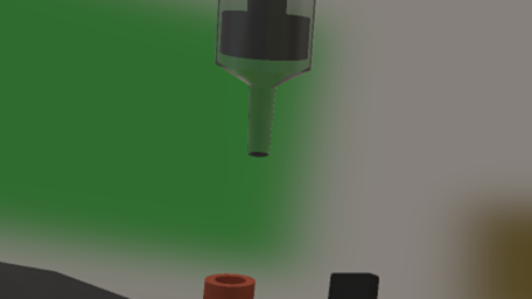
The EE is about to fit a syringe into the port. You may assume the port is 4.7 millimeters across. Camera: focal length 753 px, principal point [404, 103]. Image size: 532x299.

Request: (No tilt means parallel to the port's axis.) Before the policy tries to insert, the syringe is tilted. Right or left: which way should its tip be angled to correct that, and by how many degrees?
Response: Left, 2 degrees

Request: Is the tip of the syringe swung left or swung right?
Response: It's swung right.

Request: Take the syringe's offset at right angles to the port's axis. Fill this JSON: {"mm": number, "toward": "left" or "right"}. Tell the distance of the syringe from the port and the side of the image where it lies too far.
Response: {"mm": 2.4, "toward": "right"}

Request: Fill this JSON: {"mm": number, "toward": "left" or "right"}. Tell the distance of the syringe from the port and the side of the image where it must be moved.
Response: {"mm": 2.4, "toward": "left"}

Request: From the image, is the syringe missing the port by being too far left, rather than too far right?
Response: No

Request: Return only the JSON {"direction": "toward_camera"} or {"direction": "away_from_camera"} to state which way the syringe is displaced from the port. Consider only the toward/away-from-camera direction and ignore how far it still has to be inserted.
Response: {"direction": "away_from_camera"}

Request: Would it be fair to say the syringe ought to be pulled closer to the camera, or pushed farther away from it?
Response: pulled

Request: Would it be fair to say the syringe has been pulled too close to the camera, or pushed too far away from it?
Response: pushed

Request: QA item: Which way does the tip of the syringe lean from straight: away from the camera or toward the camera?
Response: The tip leans 8° away from the camera.

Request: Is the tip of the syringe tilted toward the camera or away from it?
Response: away
